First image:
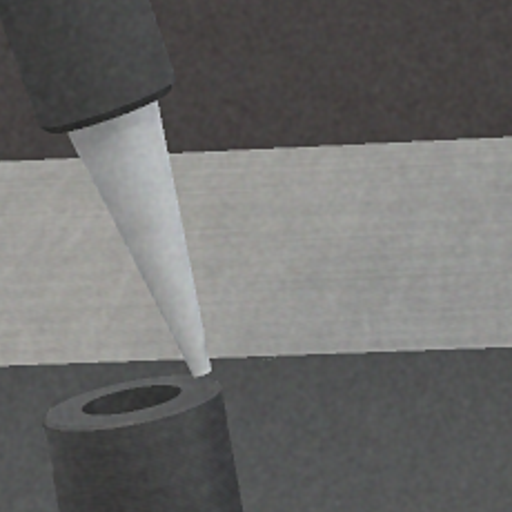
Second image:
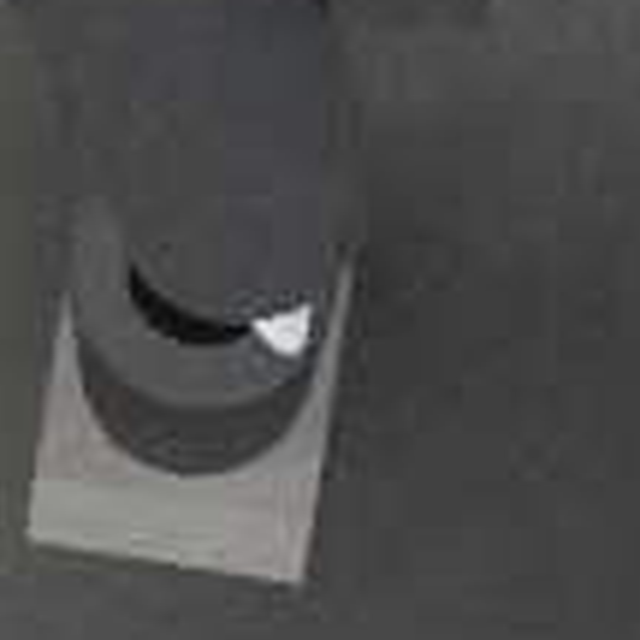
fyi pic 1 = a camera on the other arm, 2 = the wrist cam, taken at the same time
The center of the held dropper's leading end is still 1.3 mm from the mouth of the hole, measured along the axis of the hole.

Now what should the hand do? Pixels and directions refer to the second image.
Swing the held dropper's tail end 8 deg to the right and 5 deg toward the bottom of the picture, pivoting on its tip. Move the held dropper 6.1 mm to the left and 5.3 mm toward the top of the picture. Then slide it straight in.
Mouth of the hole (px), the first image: (131, 399)
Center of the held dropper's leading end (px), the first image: (202, 372)
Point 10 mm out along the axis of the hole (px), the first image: (115, 310)
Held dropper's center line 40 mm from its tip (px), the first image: (81, 28)
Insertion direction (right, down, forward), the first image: [0.17, 0.98, 0.05]
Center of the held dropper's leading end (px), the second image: (289, 340)
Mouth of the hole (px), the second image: (203, 270)
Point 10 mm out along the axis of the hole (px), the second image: (206, 239)
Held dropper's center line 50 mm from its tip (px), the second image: (209, 88)
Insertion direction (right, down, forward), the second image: [0.01, 0.07, 1.00]
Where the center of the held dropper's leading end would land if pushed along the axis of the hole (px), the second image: (288, 343)
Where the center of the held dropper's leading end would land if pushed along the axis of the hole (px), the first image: (204, 384)
